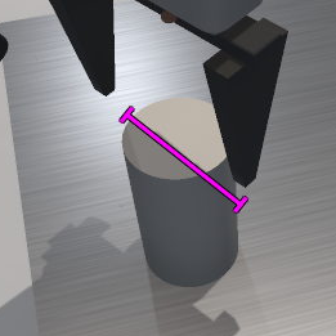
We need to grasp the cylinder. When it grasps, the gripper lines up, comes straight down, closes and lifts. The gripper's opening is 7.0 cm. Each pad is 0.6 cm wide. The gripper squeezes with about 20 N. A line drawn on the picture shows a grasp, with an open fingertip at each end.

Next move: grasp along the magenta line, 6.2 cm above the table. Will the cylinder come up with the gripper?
Yes
